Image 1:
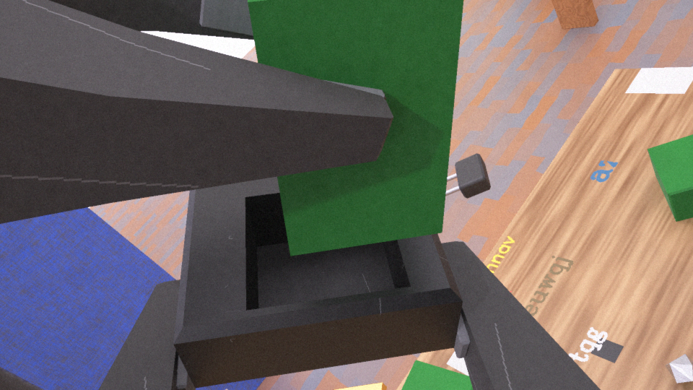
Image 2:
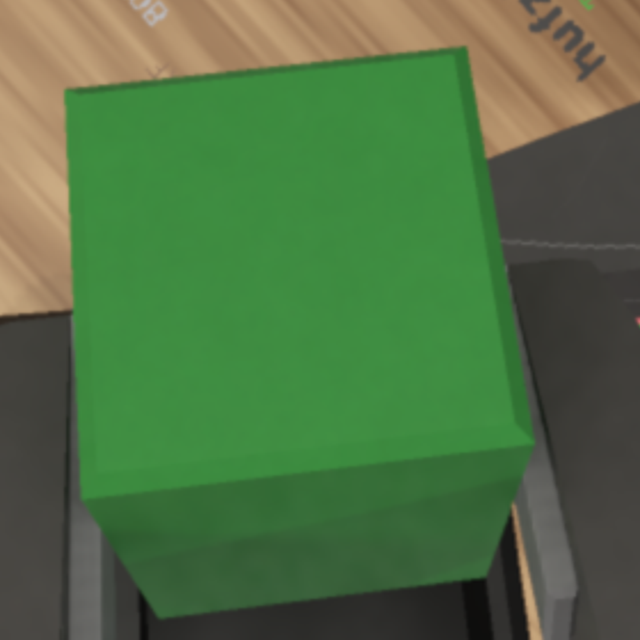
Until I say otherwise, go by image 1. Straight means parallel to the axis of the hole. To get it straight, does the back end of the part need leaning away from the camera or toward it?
Toward the camera
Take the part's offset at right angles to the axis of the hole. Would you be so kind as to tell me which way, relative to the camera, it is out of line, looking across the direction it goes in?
Away from the camera
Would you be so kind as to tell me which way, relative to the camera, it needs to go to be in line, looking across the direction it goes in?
Toward the camera
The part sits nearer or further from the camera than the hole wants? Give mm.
Further, 0.6 mm.
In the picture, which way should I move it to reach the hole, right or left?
left
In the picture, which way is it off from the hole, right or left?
right
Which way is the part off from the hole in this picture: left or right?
right
